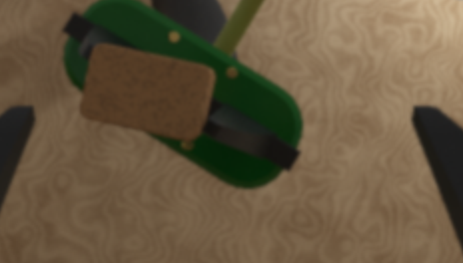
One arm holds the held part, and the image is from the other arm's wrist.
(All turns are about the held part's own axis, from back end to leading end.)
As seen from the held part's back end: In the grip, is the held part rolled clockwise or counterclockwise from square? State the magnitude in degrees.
Clockwise, 19°
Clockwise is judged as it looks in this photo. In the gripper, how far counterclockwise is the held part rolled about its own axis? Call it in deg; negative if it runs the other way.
+19
